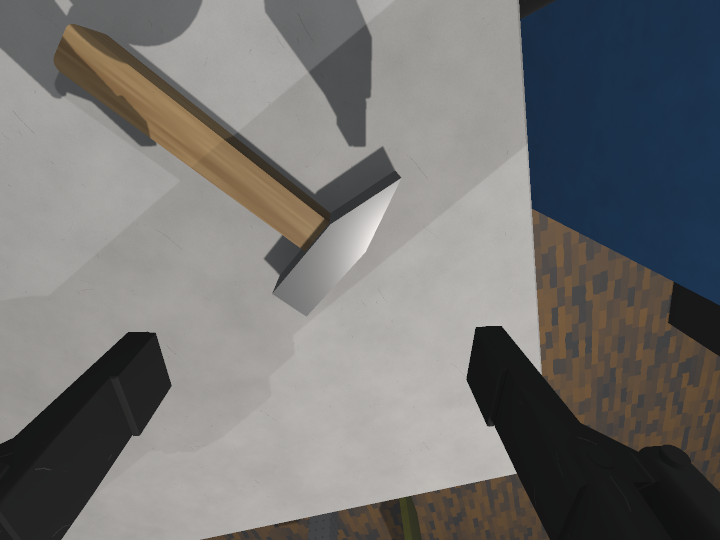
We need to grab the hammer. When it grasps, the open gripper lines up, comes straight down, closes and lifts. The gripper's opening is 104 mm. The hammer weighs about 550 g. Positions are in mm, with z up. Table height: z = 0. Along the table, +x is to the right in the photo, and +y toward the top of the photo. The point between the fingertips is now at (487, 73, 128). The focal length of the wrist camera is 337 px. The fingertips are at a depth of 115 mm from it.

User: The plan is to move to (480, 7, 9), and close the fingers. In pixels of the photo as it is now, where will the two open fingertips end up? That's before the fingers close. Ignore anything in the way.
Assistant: (255, 324) and (395, 321)

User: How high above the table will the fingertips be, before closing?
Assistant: 9 mm

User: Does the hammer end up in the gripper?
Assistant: No
